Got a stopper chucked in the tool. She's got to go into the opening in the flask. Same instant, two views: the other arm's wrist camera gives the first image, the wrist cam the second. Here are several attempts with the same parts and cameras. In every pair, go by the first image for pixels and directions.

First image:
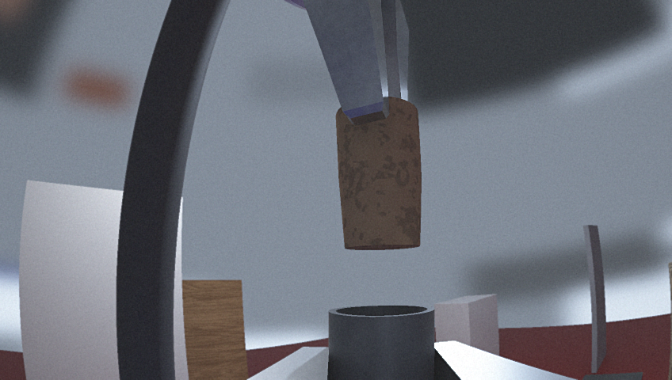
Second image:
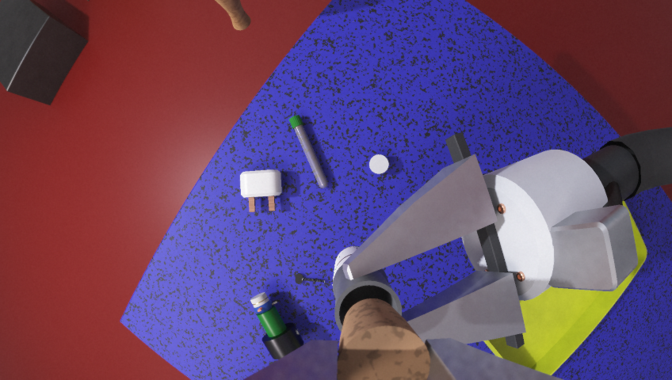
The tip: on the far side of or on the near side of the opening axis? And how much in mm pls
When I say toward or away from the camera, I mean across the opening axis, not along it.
0 mm

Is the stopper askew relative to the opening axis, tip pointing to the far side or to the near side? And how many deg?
0°
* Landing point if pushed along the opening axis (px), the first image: (383, 309)
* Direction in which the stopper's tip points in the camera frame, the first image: [0.01, 0.97, -0.24]

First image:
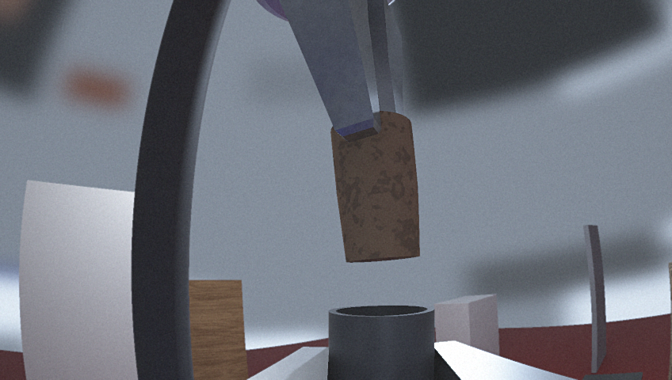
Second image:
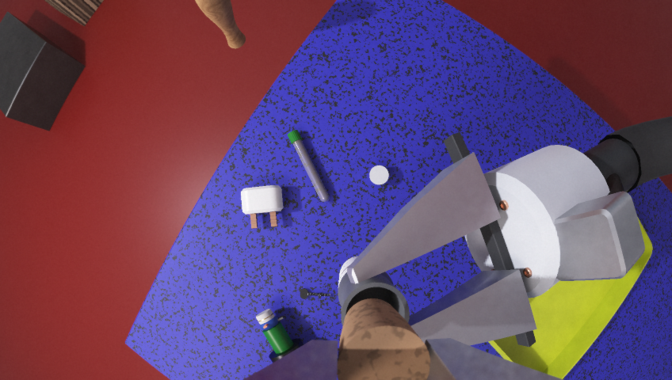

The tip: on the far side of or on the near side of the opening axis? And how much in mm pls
2 mm to the far side

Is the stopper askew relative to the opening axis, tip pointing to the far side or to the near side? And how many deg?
0°
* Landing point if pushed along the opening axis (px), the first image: (383, 308)
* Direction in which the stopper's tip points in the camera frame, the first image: [0.06, 0.97, -0.25]
